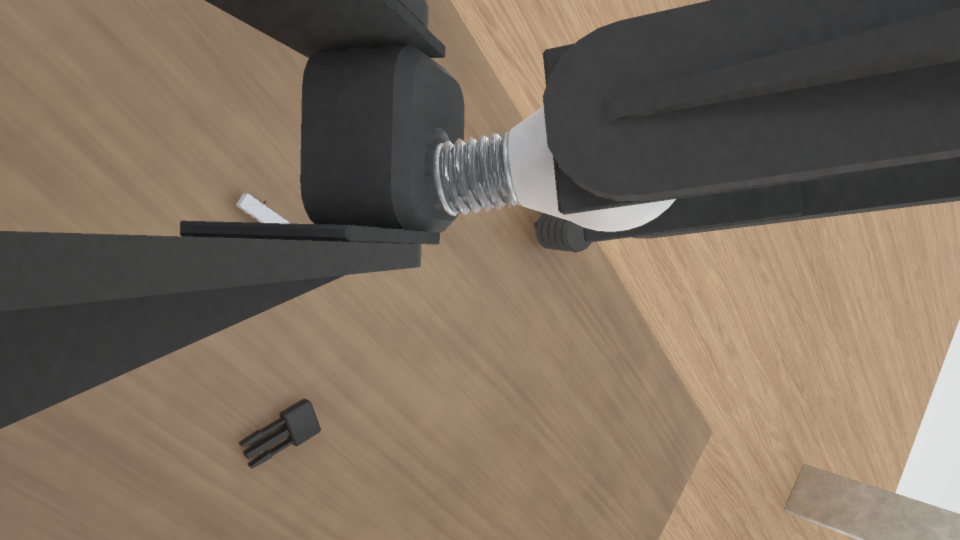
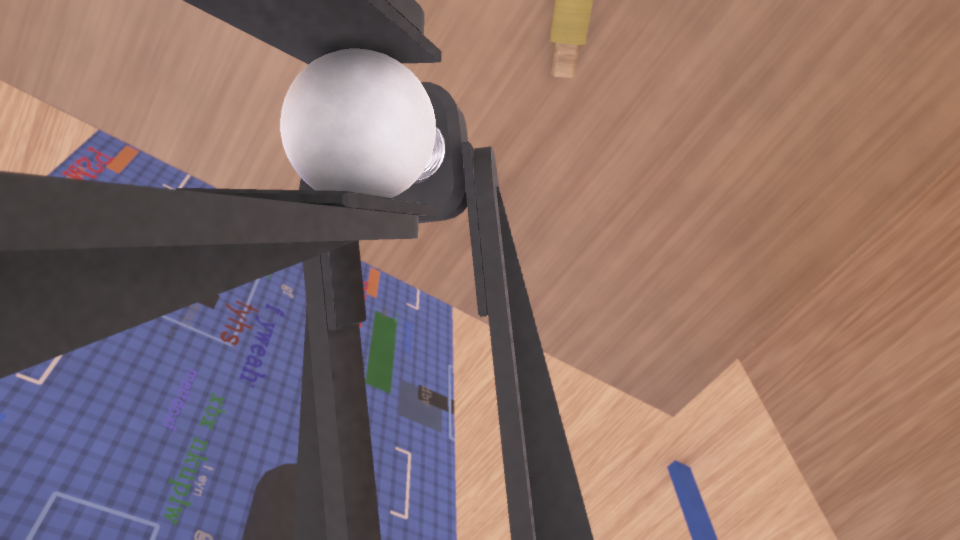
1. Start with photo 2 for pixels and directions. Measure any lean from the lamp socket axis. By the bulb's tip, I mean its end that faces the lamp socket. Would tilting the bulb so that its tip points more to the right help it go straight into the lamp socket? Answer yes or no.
no
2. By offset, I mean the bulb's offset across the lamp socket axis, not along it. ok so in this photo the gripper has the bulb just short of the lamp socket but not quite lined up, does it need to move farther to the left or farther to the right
farther to the left
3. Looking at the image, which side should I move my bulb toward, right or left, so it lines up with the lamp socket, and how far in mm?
Left, 1.7 mm
